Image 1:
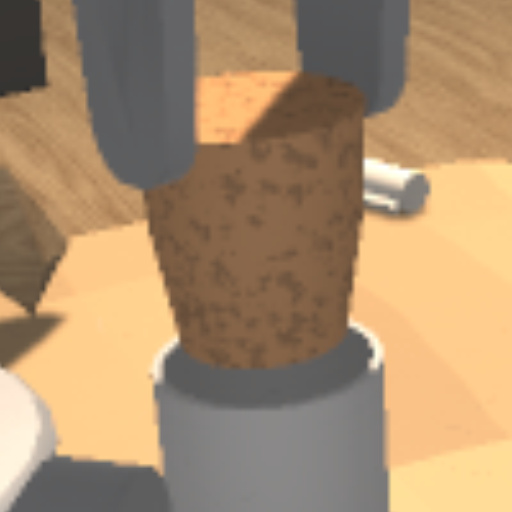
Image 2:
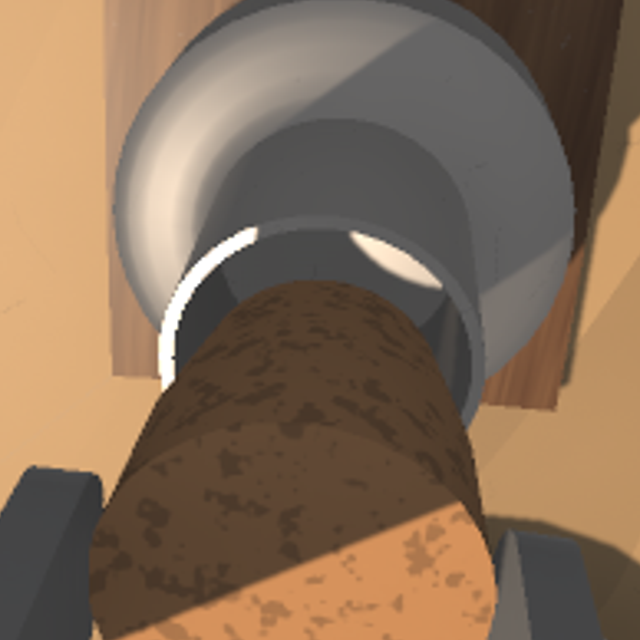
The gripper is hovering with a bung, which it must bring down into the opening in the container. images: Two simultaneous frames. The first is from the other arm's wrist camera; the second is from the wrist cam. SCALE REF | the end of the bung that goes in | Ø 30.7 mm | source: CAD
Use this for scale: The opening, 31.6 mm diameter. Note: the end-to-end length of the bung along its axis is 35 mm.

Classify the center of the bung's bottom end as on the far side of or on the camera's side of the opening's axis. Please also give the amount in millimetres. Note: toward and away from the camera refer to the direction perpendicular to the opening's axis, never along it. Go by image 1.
0 mm

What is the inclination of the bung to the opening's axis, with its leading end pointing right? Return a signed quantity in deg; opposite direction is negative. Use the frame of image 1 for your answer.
0
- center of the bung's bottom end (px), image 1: (263, 332)
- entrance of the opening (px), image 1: (267, 357)
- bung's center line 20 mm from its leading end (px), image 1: (254, 206)
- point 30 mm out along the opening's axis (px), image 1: (254, 167)
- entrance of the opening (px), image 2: (321, 368)
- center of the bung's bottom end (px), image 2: (318, 389)
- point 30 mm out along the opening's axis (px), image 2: (298, 530)
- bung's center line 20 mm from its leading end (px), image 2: (303, 495)
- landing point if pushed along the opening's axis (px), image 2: (321, 371)
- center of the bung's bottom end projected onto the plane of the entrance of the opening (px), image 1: (265, 357)
